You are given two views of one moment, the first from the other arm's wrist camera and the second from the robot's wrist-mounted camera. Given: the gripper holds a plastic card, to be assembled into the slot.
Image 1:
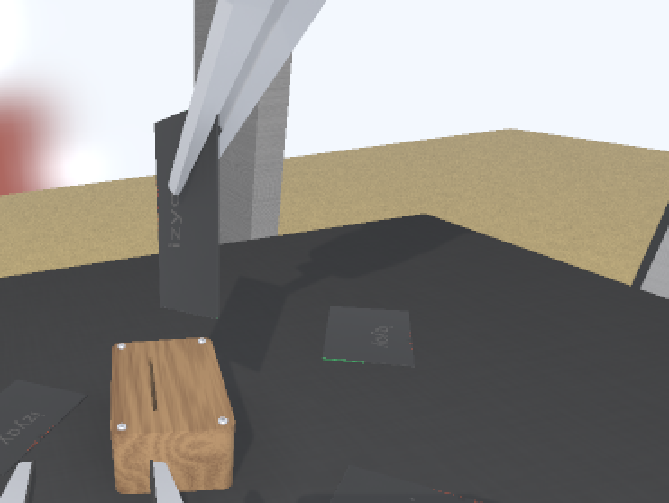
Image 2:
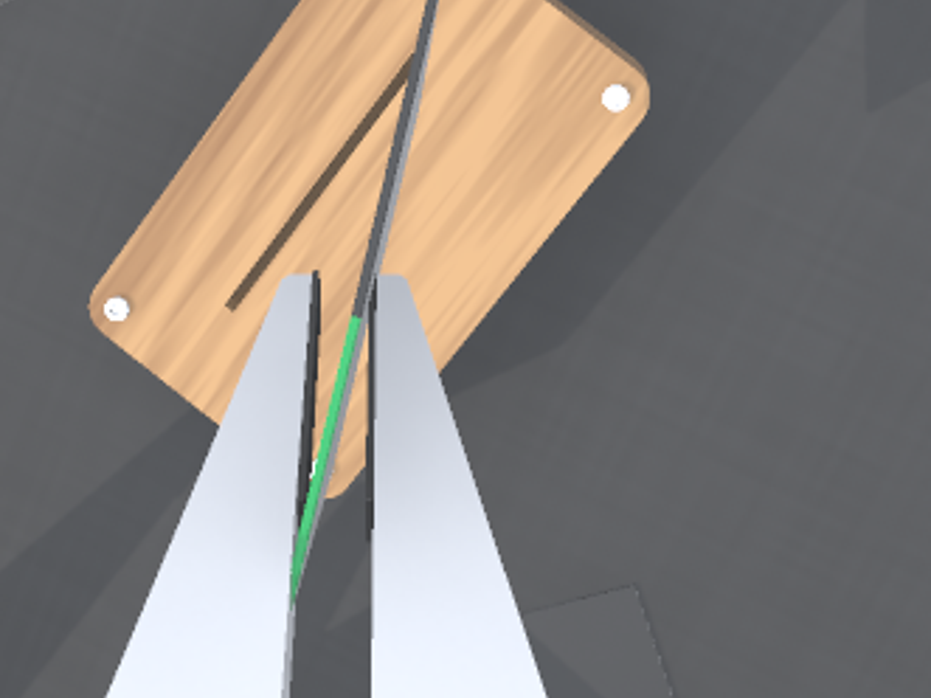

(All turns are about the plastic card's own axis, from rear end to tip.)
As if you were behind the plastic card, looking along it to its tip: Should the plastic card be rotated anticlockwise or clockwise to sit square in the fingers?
Anticlockwise

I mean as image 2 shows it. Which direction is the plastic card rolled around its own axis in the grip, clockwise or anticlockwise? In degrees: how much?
Clockwise, 13°
